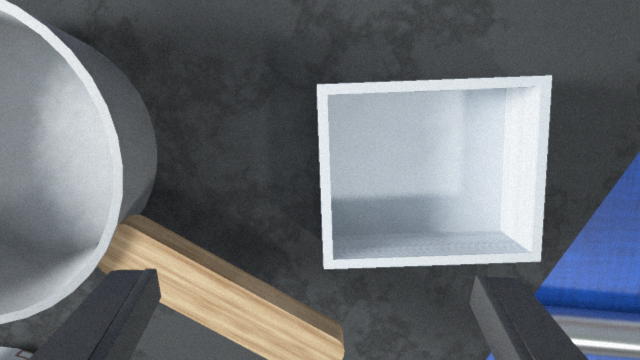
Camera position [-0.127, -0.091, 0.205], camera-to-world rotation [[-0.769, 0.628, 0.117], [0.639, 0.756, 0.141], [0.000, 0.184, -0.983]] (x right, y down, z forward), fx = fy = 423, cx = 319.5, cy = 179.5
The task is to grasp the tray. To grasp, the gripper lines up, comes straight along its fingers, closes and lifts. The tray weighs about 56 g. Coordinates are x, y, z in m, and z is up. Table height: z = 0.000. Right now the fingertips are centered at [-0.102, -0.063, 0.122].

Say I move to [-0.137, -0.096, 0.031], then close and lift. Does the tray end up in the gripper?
No.

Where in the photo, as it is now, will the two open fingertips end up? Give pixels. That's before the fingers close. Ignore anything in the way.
[251, 74] and [413, 77]

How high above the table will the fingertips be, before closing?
0.031 m

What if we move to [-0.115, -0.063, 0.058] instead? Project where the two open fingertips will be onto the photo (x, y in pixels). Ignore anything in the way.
[252, 184] and [435, 188]

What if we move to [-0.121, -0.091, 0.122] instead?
[129, 117] and [464, 125]

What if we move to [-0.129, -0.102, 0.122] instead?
[121, 46] and [467, 53]

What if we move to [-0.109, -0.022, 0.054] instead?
[315, 272] and [486, 276]
